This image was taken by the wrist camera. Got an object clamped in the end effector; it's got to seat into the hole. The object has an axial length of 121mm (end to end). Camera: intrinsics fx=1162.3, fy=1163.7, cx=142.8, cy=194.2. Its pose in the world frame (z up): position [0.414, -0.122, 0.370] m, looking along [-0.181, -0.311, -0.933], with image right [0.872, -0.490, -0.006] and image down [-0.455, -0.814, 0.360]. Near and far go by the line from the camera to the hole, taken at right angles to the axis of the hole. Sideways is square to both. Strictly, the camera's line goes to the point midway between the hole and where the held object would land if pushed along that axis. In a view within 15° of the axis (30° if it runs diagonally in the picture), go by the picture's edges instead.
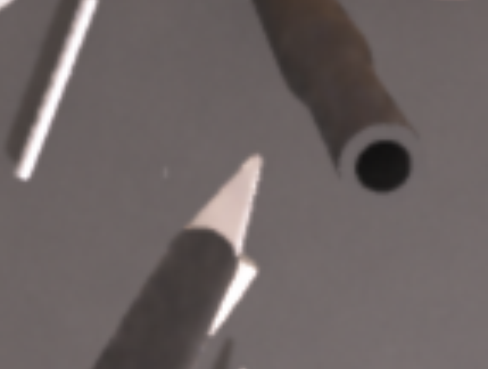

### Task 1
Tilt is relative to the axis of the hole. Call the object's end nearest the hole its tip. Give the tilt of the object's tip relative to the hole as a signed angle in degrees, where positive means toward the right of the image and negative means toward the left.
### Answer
+12.7°
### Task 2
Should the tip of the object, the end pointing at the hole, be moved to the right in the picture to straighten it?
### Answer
No
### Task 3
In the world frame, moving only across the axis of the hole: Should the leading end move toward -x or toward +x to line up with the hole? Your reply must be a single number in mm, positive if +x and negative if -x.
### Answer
20.2
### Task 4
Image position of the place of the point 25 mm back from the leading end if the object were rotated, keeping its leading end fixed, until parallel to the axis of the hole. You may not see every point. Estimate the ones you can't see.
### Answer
[268, 210]
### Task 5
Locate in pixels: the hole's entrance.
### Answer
[383, 166]
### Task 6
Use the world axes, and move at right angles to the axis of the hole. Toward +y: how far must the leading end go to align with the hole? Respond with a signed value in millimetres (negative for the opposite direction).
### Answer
-13.7
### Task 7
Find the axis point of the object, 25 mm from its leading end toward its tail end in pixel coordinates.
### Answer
[231, 206]
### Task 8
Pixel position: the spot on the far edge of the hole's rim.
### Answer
[392, 190]
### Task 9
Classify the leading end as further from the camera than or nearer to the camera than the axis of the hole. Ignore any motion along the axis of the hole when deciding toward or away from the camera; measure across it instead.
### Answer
Nearer
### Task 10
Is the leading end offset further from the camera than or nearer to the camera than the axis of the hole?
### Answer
Nearer
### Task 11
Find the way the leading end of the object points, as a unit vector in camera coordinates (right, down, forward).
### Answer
[0.25, -0.33, 0.91]
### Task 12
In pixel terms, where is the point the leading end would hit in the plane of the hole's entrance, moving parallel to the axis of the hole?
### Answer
[255, 156]
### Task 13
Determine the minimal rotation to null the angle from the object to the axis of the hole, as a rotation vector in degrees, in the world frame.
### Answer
[8, 12, 0]
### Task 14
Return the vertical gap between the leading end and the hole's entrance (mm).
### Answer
2.3
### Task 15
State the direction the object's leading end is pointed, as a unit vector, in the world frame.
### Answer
[0.21, -0.13, -0.97]
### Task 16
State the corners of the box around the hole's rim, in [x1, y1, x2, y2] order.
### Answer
[355, 139, 411, 192]
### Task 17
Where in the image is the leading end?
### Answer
[256, 160]
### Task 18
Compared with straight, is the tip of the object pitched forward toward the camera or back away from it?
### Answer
The tip is pitched back away from the camera.
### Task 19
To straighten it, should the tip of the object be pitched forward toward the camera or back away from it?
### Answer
The tip should be pitched forward toward the camera.
